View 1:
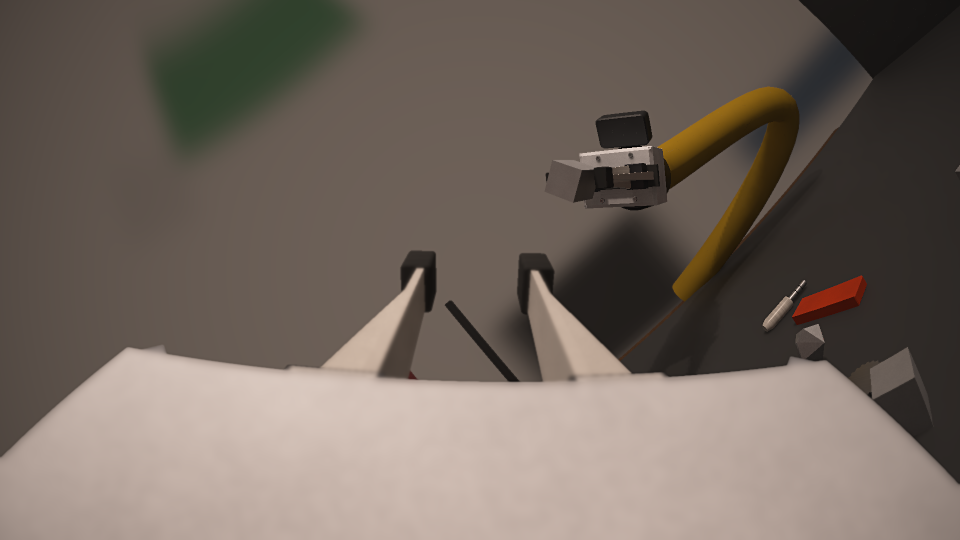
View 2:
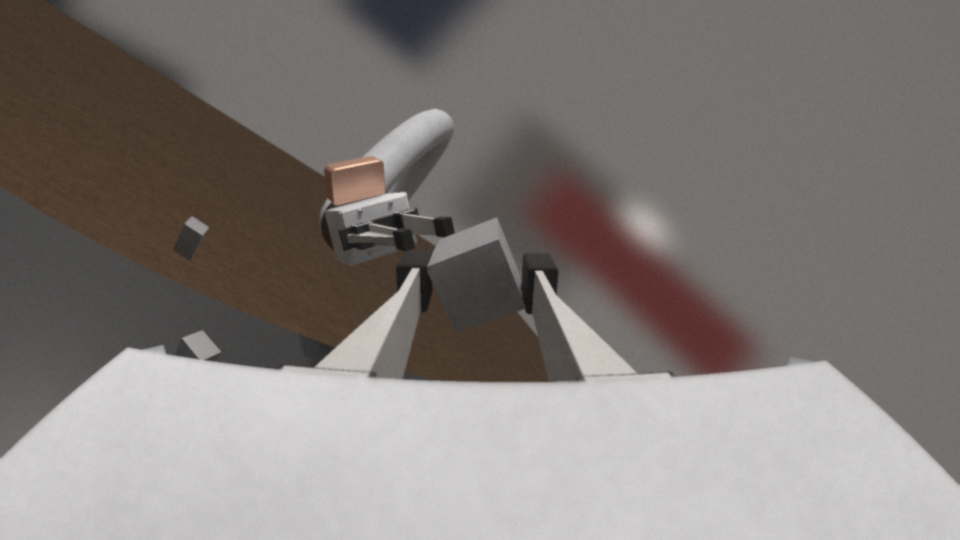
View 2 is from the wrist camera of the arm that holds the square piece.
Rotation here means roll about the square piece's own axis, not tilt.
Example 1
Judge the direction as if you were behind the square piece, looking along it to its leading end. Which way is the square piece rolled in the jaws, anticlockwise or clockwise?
Anticlockwise
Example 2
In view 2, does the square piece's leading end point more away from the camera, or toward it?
Away
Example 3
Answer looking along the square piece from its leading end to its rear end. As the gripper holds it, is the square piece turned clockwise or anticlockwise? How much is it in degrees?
23 deg clockwise
